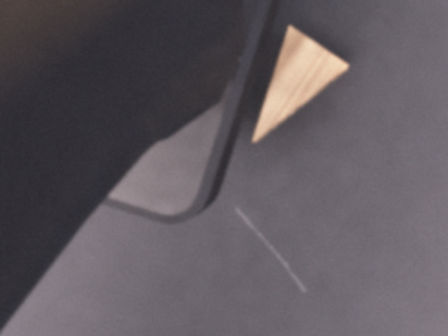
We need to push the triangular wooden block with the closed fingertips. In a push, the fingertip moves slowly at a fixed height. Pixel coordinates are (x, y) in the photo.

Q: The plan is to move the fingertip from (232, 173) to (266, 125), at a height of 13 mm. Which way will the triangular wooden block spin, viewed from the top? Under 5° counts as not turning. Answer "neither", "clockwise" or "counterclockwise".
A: neither
